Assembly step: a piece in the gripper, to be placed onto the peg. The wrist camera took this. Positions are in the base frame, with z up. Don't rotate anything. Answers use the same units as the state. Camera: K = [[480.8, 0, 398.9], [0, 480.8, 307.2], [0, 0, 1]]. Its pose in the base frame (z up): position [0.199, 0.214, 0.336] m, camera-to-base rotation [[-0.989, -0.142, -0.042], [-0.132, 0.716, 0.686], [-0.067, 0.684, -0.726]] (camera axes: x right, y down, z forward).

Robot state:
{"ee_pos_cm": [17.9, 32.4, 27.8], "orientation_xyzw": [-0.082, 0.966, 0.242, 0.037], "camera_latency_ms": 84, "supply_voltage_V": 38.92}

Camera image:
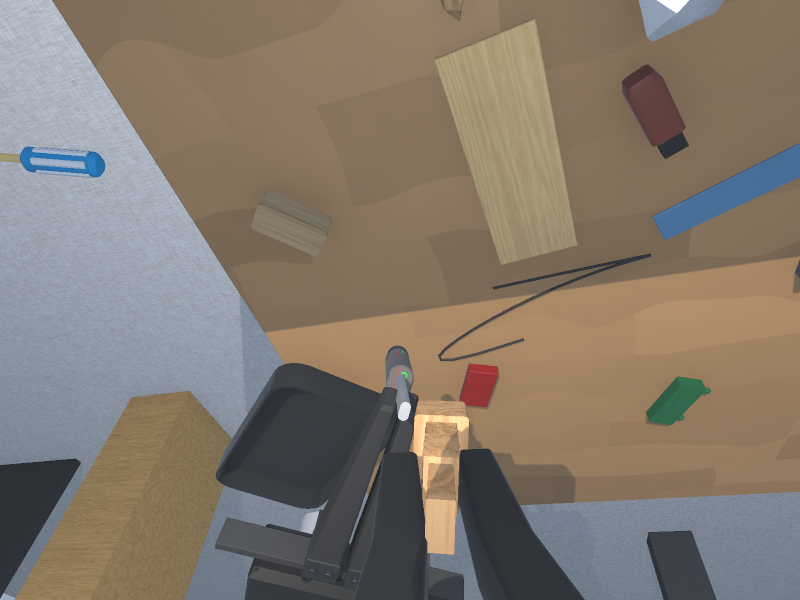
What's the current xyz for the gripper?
[17.9, 32.4, 27.8]
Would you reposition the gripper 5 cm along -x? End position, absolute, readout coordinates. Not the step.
[12.9, 32.4, 27.8]
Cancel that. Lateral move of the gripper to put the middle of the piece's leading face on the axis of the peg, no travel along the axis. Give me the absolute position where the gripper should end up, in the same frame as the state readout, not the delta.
[19.0, 32.5, 27.9]
